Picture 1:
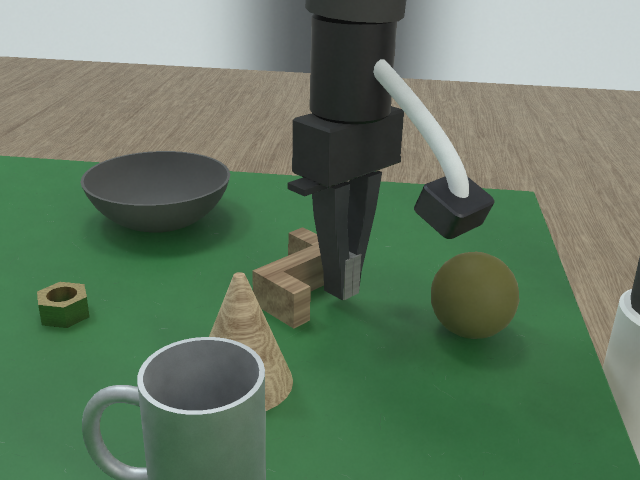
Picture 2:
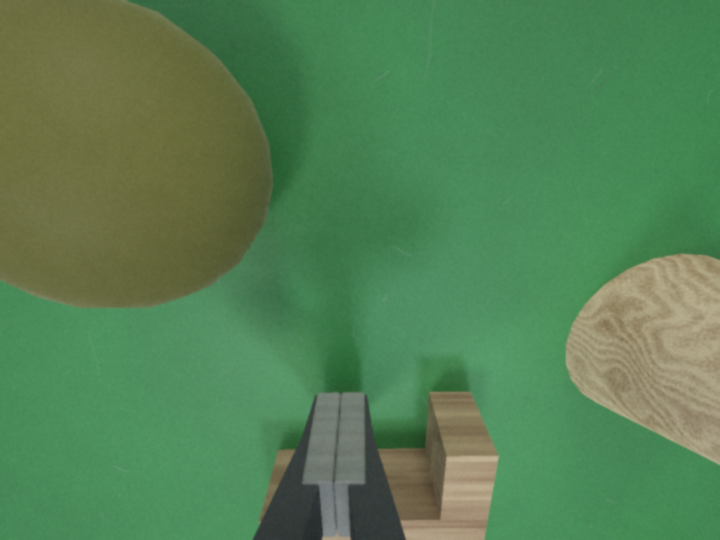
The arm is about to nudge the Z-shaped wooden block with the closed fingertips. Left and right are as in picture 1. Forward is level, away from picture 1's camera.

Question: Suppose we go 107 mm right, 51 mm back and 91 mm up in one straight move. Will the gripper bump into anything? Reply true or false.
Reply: false
